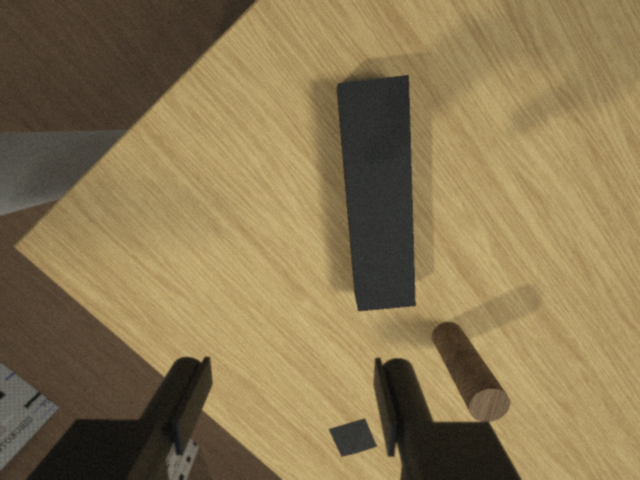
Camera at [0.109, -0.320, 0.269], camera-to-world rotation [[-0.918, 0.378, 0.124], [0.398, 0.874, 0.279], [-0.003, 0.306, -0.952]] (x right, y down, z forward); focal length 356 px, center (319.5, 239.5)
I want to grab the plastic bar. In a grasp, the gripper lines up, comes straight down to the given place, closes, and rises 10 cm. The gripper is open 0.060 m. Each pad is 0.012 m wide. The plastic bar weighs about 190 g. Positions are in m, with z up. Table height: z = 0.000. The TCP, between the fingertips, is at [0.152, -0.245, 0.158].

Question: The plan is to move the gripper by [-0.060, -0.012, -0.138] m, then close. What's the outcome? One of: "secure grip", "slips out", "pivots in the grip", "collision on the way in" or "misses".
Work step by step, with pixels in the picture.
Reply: Open fingertips: [334, 202] and [419, 202]
Their height above the table: 0.021 m
Way in: clear.
The fingers overlap it by 0.011 m from their tips.
Width at the pads: 0.044 m
Once gripped, the pads press on it about 5° from head-on.
Weight: about 190 g
Center of mass: [377, 200], 0.001 m horizontally from the middle of where it's gripped
The pads can hold that.
Answer: secure grip
